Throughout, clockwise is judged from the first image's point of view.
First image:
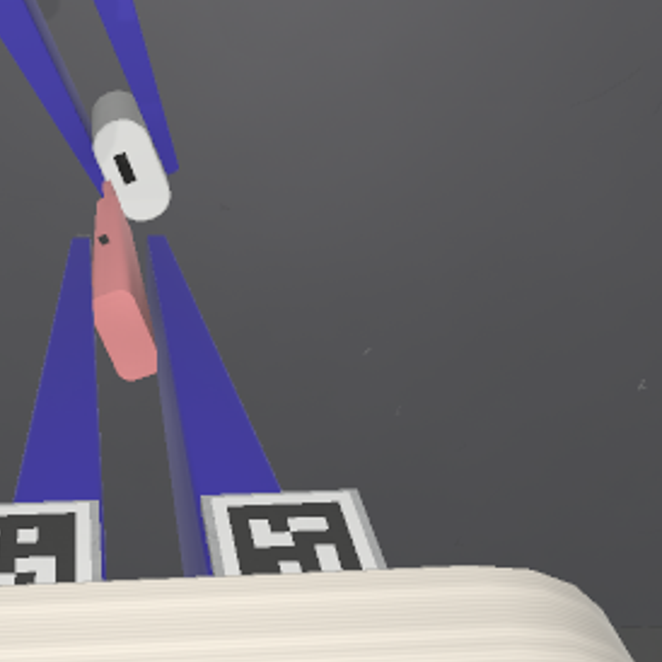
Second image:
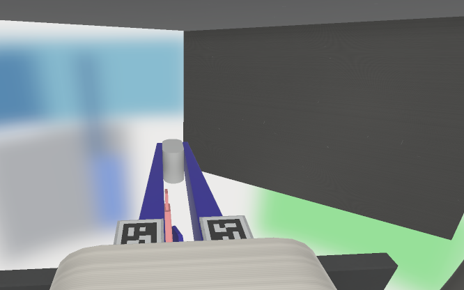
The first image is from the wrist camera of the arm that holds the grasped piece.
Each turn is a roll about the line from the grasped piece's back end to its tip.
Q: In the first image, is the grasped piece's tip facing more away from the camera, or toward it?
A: away
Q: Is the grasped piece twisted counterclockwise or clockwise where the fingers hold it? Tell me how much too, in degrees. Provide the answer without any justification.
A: 20° counterclockwise
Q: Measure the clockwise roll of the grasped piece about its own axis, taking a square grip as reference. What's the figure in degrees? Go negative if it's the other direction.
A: -20
